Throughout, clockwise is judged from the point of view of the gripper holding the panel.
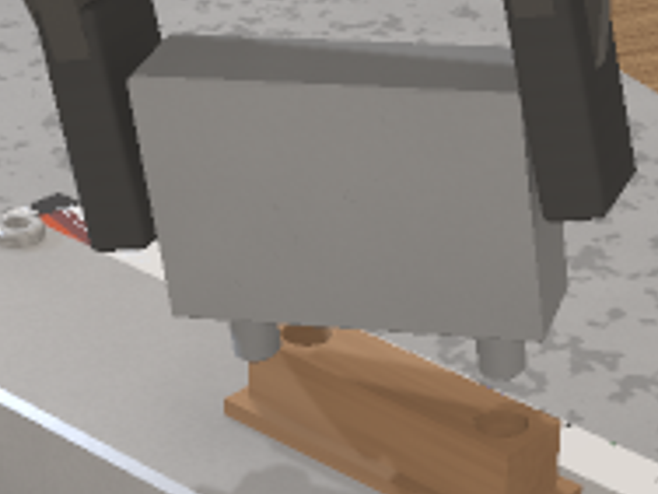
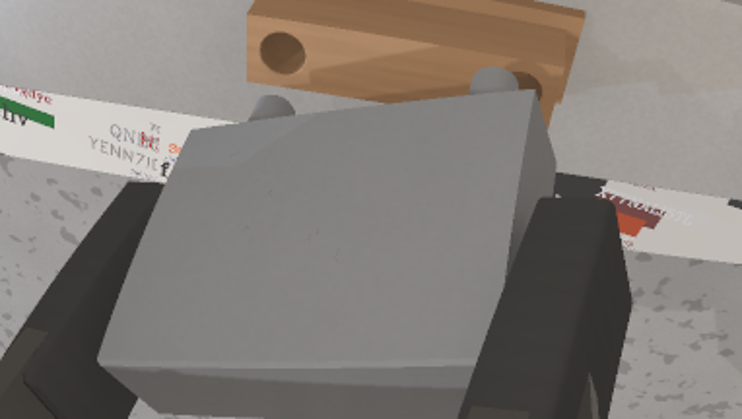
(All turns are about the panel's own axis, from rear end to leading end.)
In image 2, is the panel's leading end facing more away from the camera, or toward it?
away
